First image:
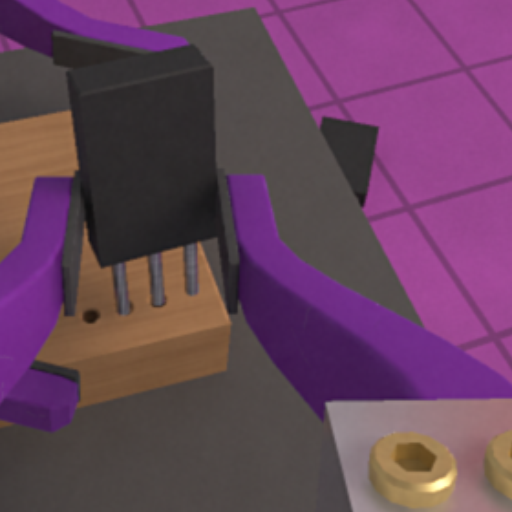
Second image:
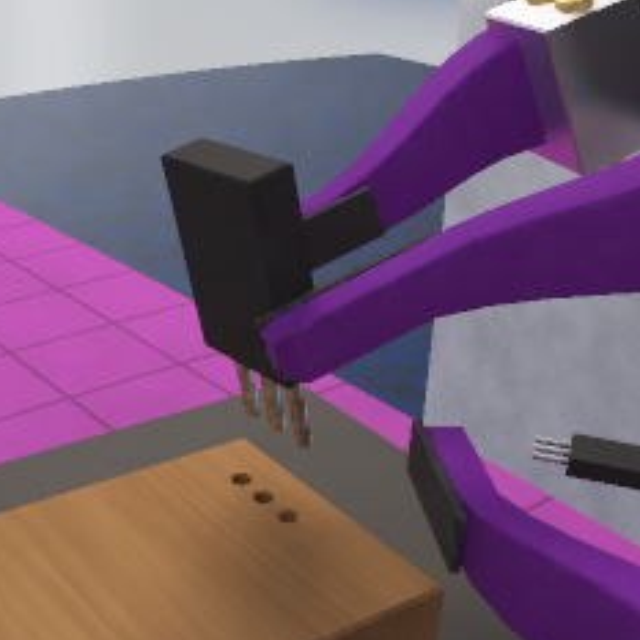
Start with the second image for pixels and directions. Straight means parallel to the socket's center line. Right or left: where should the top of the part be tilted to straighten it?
right
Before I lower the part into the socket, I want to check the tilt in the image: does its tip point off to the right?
Yes
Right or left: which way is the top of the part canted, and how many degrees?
Left, 11 degrees
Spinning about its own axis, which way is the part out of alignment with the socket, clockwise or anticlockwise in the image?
It's out anticlockwise.
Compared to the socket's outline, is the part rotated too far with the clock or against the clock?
against
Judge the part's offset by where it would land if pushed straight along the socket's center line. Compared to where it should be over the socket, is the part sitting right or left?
right
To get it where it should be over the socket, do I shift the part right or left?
left
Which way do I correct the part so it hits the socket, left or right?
left
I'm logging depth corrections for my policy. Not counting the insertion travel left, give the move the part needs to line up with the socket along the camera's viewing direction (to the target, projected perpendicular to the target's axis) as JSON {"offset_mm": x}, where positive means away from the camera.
{"offset_mm": -5.9}
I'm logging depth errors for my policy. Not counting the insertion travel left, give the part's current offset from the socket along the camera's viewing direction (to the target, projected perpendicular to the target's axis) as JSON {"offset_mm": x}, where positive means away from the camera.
{"offset_mm": 5.9}
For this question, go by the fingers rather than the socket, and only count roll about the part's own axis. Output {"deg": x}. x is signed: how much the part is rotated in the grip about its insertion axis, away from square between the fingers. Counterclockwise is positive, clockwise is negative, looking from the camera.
{"deg": 18}
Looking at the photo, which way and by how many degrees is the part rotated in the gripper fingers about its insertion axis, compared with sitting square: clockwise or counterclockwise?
counterclockwise, 18°
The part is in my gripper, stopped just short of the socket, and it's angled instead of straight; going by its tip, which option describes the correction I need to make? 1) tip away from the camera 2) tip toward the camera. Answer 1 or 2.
2
